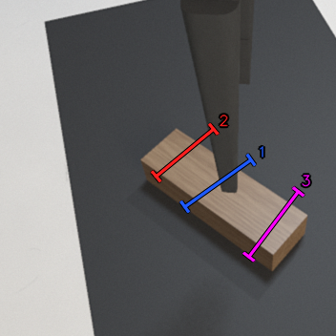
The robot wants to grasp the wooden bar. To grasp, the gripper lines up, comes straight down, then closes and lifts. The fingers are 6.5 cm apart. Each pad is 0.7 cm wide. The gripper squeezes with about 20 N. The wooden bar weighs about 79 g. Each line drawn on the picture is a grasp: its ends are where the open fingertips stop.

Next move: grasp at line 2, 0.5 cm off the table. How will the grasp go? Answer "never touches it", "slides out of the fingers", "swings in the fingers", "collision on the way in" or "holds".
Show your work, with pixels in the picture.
Open fingertips: [156, 176] and [213, 129]
Way in: a finger hits the wooden bar at [154, 162].
Answer: collision on the way in
